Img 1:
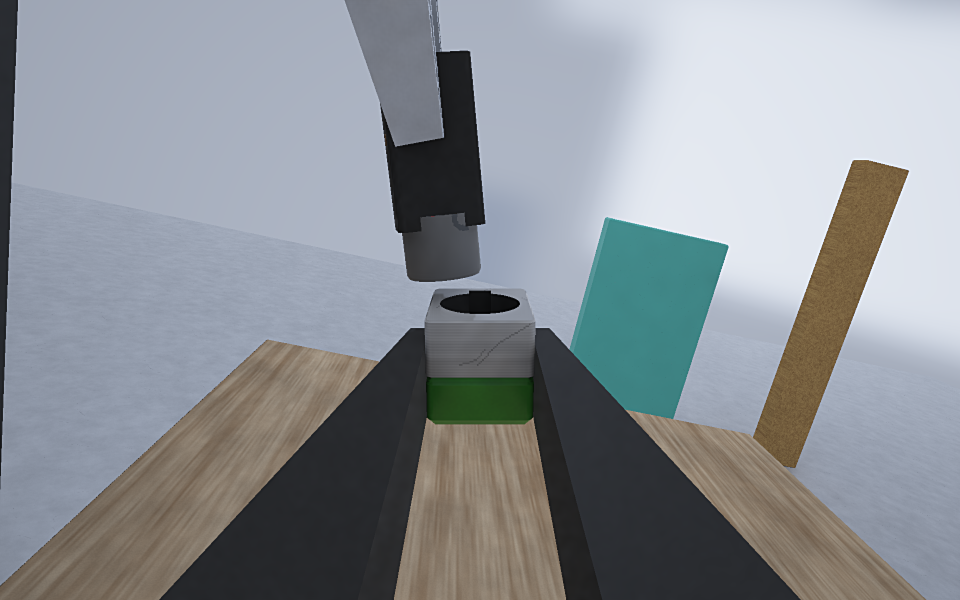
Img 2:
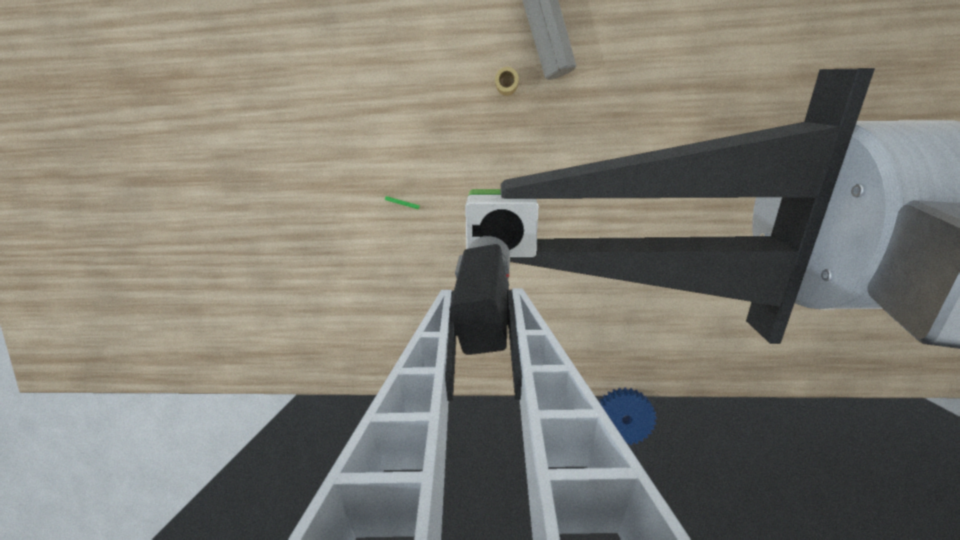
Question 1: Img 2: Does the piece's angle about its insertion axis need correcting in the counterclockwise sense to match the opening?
No.
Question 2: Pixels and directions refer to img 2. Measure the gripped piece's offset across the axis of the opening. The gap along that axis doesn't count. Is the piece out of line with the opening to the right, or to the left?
left
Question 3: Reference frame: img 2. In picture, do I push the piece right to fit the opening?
Yes
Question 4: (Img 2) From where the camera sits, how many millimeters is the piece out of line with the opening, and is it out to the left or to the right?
5.0 mm, to the left
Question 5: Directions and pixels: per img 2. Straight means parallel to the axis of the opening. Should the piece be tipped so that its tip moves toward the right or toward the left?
Its tip should move toward the left.
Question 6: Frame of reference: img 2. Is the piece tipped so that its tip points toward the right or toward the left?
Its tip points toward the right.
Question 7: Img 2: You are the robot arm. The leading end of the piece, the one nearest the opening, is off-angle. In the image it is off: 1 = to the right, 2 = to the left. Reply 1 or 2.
1
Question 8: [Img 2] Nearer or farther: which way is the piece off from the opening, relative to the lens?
Farther
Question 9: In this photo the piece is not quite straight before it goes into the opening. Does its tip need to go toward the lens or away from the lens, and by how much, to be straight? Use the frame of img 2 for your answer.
Away from the lens, 5°
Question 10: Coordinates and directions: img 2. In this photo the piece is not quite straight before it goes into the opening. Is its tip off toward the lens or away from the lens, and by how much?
Toward the lens, 5°
